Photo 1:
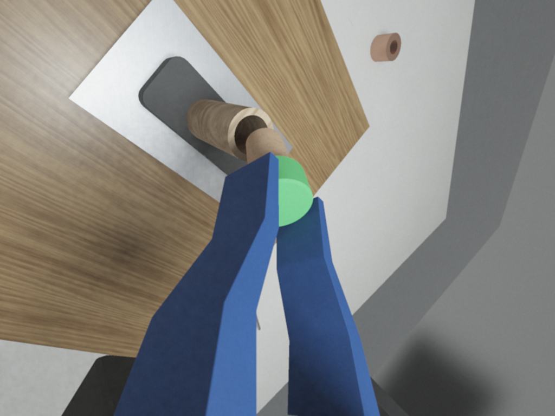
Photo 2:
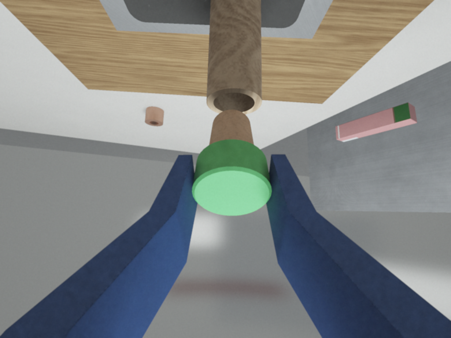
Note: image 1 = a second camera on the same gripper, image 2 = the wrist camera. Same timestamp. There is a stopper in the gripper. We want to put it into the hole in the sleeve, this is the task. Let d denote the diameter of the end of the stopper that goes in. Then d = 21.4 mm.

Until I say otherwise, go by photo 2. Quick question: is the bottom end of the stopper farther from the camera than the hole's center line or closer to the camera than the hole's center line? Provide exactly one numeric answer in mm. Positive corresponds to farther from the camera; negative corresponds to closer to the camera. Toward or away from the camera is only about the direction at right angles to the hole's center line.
-2.0

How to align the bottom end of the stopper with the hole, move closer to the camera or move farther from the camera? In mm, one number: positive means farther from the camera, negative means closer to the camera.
2.0
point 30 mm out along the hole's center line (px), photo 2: [233, 157]
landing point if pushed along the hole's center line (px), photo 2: [231, 101]

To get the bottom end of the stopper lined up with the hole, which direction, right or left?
right

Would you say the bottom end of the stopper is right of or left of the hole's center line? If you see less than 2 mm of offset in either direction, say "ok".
ok
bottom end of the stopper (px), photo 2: [231, 126]
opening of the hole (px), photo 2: [233, 103]

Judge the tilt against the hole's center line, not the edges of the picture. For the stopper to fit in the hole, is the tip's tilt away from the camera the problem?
Yes

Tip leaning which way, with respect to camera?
Away from the camera.
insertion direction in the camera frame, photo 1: [-0.57, -0.37, 0.73]
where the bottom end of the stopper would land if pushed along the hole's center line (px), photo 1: [251, 139]
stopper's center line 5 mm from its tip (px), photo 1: [265, 150]
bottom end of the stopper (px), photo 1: [264, 144]
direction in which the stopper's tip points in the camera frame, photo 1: [-0.17, -0.75, 0.64]
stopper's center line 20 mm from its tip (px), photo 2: [231, 152]
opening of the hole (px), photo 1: [252, 135]
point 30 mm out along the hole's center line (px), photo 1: [283, 146]
